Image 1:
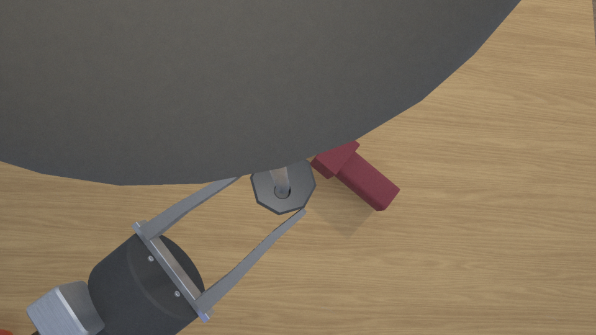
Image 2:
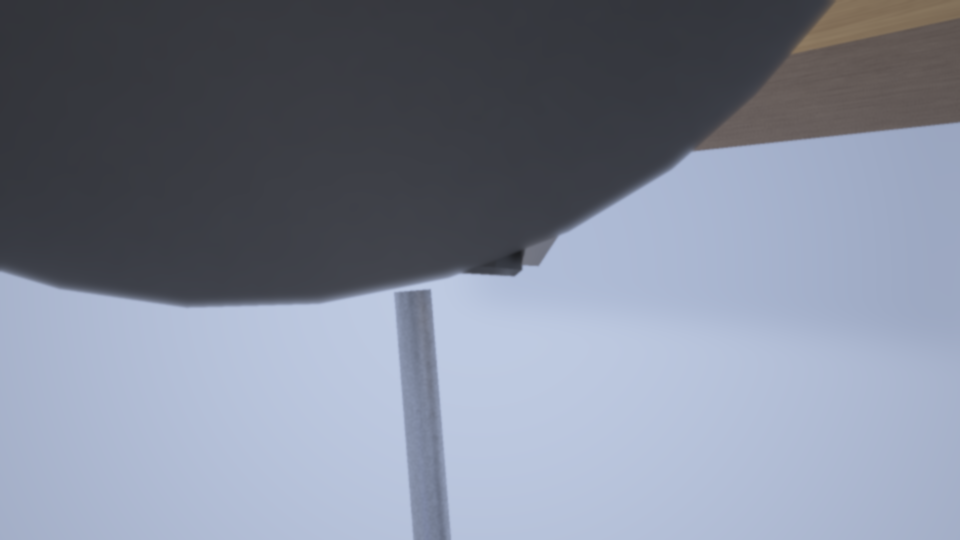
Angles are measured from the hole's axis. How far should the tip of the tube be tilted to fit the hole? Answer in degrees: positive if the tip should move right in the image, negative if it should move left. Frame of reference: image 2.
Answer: +8°
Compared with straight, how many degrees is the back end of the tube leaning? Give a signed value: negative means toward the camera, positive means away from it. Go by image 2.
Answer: -2°
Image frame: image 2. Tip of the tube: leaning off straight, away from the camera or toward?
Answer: Away
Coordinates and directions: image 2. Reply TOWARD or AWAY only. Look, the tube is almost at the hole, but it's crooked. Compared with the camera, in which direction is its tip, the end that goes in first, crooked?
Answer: AWAY
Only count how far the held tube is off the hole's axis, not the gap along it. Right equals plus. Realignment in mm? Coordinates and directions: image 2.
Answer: -1.7 mm
